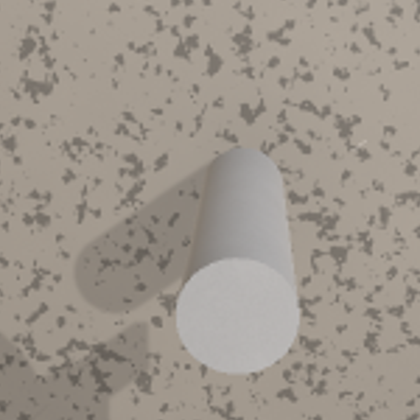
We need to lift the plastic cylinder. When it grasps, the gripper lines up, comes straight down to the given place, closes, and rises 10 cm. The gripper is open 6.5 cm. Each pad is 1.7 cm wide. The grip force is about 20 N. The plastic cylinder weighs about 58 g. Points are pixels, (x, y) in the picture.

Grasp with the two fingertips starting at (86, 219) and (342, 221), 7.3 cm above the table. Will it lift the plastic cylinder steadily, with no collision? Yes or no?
Yes
